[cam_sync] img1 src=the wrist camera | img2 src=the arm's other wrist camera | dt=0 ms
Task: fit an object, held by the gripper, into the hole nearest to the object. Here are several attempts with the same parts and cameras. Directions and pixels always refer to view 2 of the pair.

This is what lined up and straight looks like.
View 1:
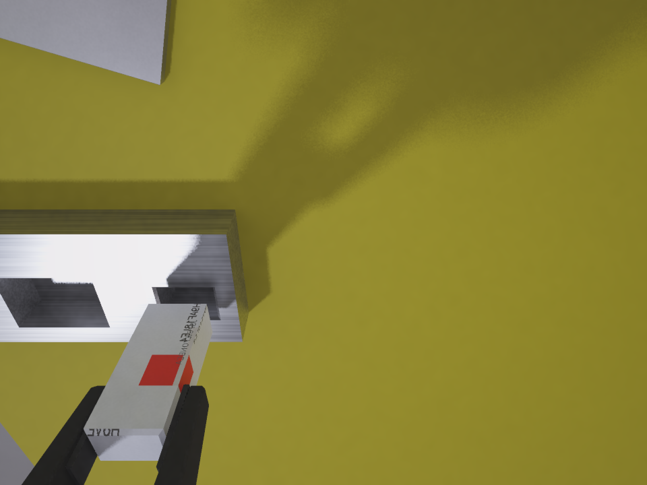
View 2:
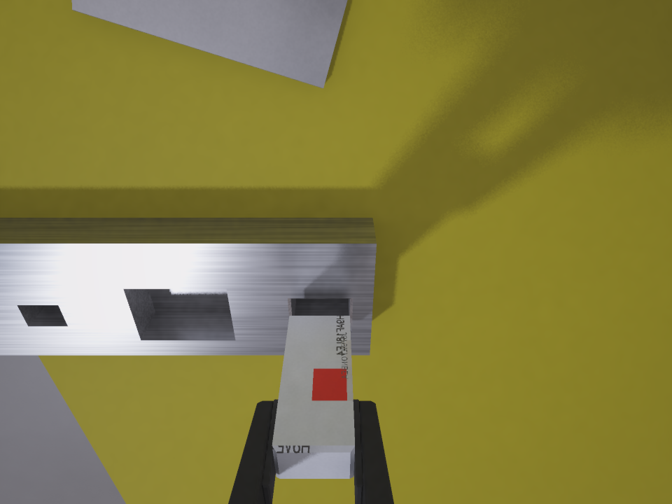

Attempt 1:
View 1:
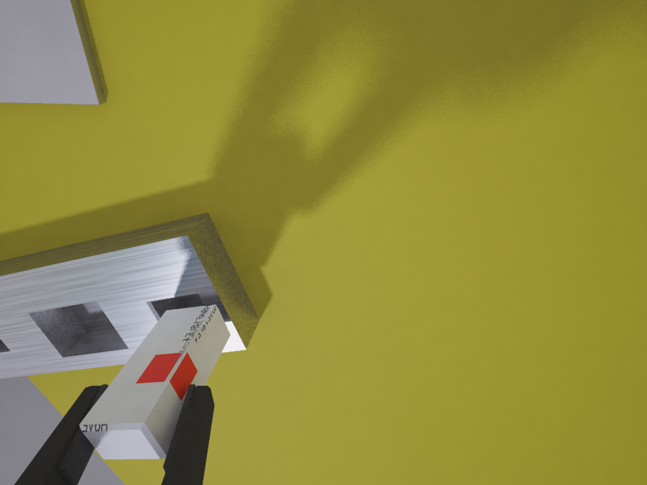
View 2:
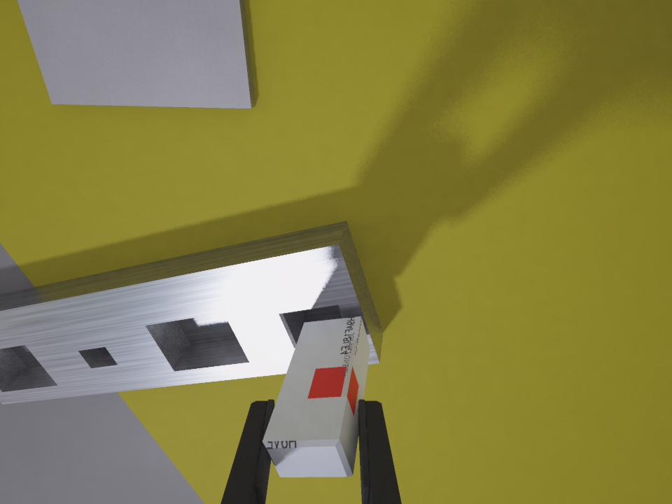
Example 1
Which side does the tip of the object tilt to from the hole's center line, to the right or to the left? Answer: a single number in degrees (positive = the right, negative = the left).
-0.3
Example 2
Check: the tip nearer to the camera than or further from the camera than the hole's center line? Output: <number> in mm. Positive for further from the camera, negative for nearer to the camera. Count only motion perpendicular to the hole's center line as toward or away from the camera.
-2.9
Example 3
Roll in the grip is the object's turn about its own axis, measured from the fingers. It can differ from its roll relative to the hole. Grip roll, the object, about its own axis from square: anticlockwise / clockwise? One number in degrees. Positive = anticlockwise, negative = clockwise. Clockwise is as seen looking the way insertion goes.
14.9
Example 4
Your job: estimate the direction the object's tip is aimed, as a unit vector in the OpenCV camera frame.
[0.16, -0.49, 0.85]
